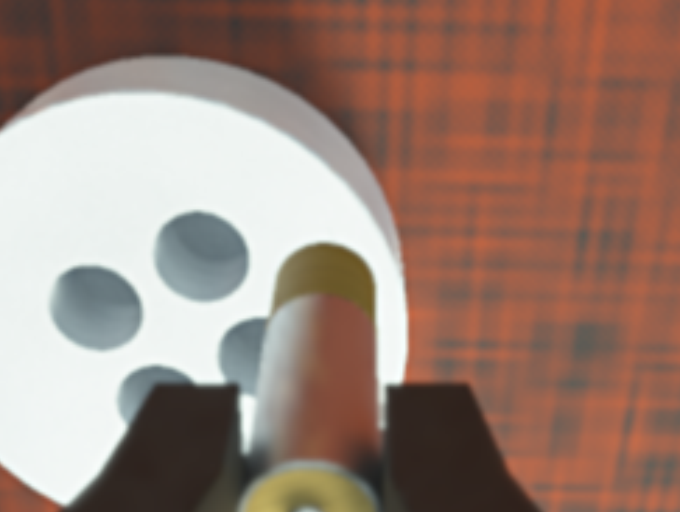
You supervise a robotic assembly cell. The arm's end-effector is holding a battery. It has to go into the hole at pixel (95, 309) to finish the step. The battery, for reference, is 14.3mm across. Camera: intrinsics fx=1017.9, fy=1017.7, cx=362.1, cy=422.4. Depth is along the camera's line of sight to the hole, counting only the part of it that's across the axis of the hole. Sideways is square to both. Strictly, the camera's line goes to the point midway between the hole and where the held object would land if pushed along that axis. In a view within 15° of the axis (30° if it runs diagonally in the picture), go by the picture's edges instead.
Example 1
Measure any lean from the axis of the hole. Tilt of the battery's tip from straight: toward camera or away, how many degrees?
Toward, 3°

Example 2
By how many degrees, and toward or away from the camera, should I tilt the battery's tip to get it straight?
3 degrees, away from the camera.

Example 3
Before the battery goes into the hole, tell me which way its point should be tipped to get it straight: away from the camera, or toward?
Away

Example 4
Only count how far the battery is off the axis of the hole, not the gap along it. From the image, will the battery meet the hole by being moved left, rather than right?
Yes

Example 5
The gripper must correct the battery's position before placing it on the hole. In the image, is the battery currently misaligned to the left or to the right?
To the right

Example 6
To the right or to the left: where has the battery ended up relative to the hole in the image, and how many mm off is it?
To the right, 30.9 mm

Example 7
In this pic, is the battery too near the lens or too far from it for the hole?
Too near
